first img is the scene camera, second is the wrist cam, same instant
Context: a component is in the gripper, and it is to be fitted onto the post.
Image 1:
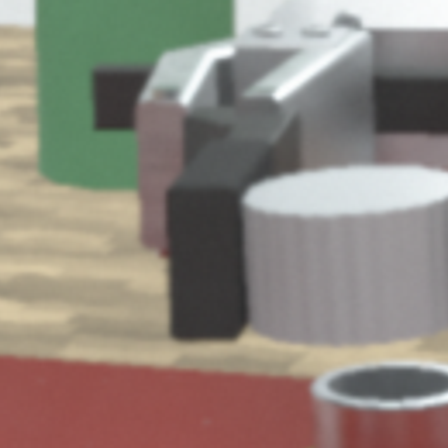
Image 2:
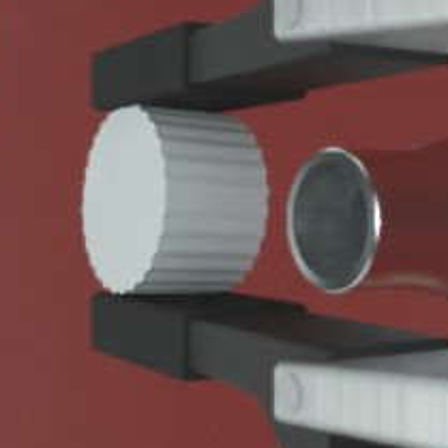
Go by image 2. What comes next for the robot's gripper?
Tilt the component's back end 3° down in the image, pivoting on its leading end. Move the component 2.9 mm down in the image and 13.5 mm towards the camera. Then slide it straight on.
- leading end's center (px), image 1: x=361, y=318
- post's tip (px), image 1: x=395, y=383
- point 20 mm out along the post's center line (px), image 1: x=393, y=247
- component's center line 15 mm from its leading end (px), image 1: x=354, y=212
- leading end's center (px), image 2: x=216, y=204
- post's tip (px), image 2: x=328, y=220
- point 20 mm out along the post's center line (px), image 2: x=225, y=221
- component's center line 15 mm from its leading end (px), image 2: x=138, y=199
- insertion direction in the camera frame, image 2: [0.88, 0.00, 0.48]
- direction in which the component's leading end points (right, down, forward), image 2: [0.87, 0.05, 0.48]
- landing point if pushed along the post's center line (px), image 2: x=279, y=203
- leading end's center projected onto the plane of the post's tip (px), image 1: x=363, y=409

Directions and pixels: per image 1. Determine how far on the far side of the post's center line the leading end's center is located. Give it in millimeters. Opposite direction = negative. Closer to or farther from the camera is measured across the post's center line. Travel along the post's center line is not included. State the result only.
-13.1

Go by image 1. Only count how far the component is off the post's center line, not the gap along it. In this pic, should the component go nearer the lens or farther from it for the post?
Farther
